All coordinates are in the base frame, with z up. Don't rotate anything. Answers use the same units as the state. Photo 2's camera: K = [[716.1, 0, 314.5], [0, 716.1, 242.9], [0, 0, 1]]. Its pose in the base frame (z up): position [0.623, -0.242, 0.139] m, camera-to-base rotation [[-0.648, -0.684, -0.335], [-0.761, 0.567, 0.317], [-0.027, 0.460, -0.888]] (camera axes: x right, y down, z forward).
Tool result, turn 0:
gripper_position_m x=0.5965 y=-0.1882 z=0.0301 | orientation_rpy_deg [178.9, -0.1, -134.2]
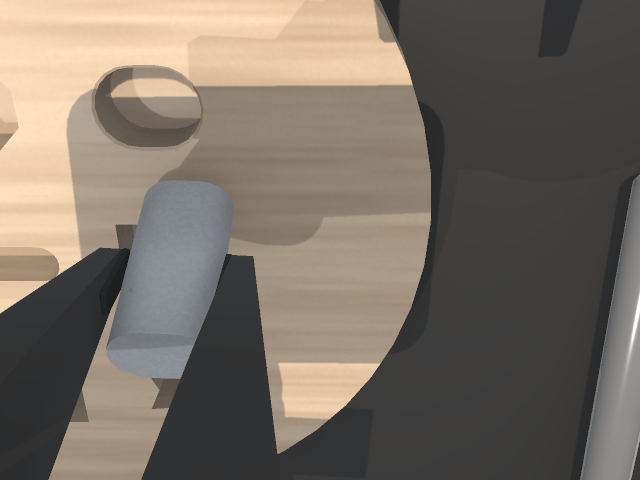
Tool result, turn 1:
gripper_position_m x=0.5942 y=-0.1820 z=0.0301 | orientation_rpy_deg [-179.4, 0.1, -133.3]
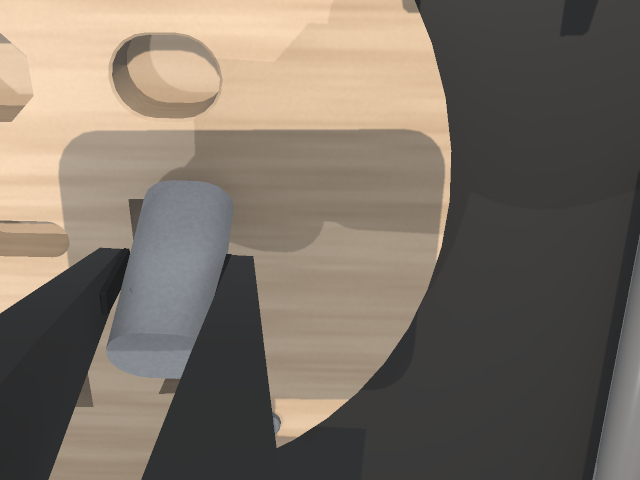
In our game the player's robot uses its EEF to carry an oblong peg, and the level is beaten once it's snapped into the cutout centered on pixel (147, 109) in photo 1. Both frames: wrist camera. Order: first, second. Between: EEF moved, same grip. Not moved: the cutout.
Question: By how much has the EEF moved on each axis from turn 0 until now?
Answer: x=-0.0023 y=0.0062 z=0.0000
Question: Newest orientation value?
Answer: [-179.4, 0.1, -133.3]
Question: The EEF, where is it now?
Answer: x=0.5942 y=-0.1820 z=0.0301
